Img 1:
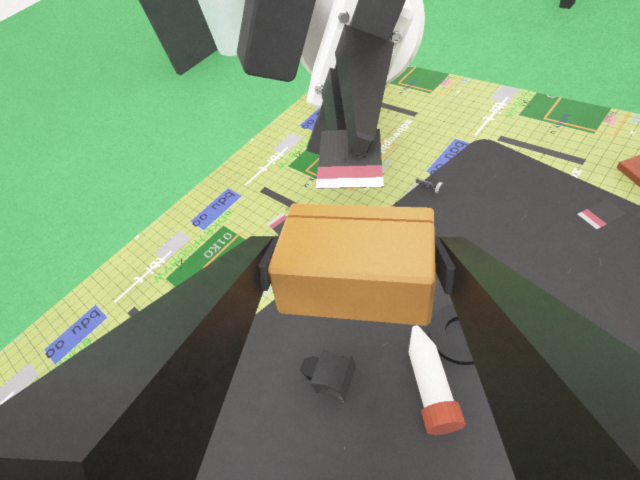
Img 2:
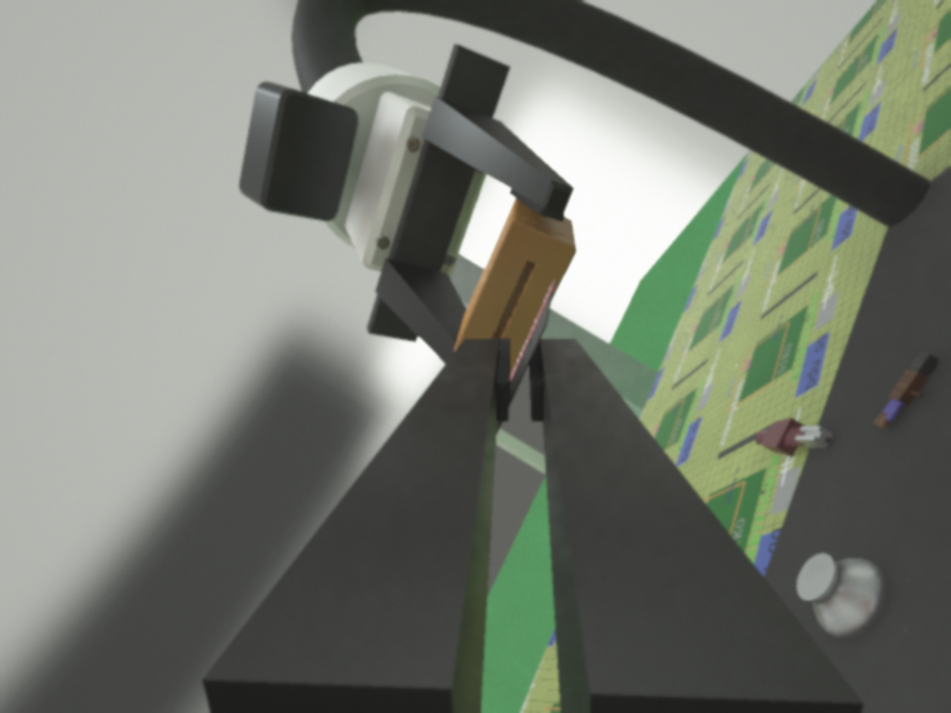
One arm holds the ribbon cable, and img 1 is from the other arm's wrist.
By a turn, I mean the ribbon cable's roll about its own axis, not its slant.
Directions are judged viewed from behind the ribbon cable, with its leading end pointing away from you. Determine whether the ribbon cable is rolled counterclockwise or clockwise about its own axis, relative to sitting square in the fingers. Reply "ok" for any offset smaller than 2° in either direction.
Clockwise
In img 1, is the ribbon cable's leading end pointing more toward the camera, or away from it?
Toward
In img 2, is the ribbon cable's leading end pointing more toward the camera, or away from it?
Away
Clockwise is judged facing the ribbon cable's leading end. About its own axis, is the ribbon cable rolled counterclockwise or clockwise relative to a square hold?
Counterclockwise
